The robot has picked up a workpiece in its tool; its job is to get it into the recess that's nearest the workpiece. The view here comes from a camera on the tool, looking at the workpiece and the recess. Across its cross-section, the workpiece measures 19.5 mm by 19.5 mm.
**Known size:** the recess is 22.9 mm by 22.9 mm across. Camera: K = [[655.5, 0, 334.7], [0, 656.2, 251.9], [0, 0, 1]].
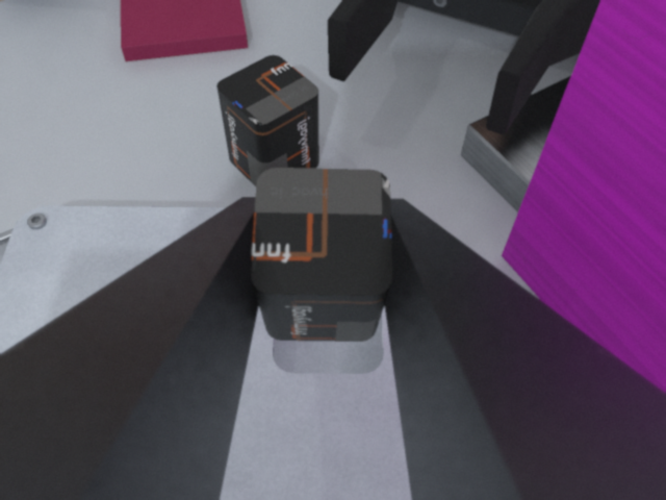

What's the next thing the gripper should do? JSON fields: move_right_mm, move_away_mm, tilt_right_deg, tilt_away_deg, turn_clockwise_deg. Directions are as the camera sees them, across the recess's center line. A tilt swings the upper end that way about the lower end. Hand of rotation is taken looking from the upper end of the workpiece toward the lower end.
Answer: {"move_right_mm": 1.3, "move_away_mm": 5.4, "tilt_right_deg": 0, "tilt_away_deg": 13, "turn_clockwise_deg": 0}
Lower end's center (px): (321,287)
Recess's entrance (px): (328,323)
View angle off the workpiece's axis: 18.6°
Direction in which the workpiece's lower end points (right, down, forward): [-0.02, 0.37, 0.93]
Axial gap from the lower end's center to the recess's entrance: 23.2 mm
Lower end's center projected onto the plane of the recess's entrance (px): (322,346)
